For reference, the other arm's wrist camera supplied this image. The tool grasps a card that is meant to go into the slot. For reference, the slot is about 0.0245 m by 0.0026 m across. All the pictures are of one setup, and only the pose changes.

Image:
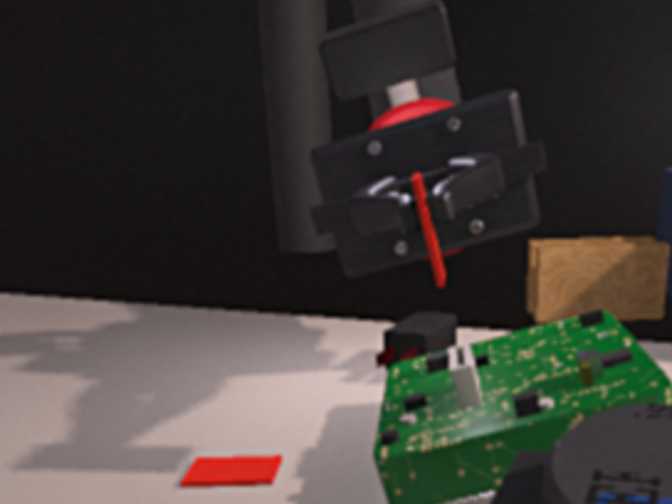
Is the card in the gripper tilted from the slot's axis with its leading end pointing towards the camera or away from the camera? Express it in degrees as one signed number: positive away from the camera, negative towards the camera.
0
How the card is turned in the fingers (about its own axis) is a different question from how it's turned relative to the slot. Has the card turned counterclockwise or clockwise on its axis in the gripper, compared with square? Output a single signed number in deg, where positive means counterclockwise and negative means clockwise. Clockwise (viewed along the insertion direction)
0

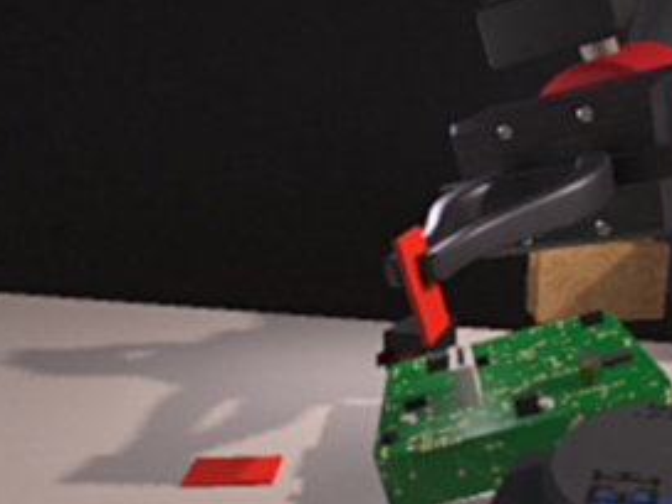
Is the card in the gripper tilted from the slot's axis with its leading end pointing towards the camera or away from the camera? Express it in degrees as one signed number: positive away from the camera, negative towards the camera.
-1
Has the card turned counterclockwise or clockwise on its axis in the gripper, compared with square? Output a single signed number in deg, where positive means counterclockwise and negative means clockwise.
+18

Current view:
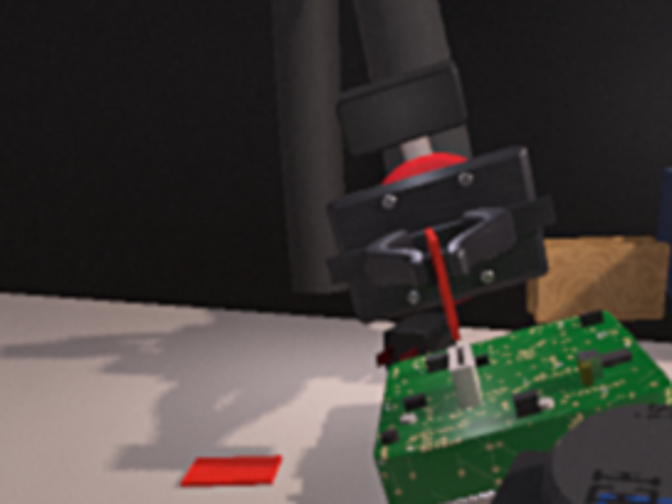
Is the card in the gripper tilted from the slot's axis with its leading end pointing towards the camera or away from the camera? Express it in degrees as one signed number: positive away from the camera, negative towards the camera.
+3
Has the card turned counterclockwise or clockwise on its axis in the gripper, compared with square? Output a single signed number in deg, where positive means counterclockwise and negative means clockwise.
+4

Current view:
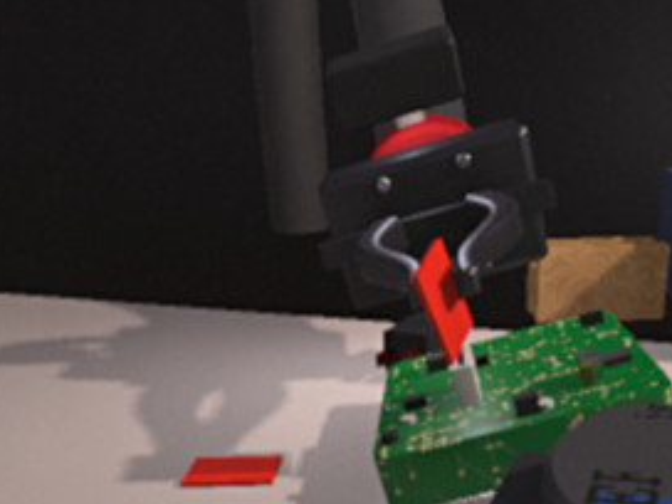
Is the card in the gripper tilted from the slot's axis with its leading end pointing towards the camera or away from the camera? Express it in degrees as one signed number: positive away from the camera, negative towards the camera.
+13
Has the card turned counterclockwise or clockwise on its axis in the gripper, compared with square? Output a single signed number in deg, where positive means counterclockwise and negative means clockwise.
-22

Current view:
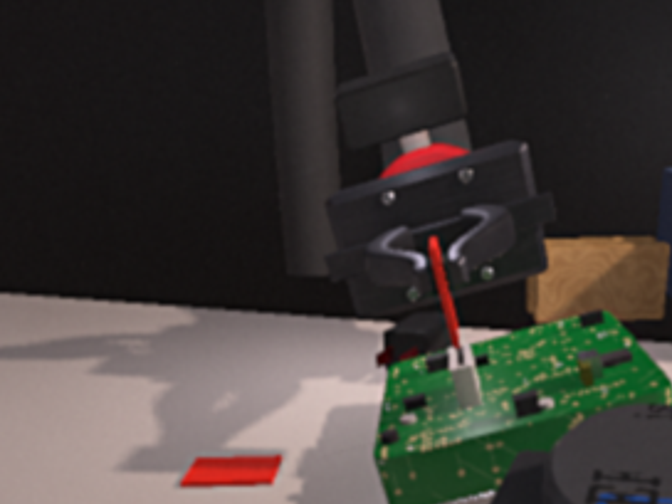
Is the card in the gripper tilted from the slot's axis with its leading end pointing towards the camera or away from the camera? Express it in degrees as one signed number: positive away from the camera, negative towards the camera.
0
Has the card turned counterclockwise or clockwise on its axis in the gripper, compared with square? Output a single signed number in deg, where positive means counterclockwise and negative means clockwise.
0
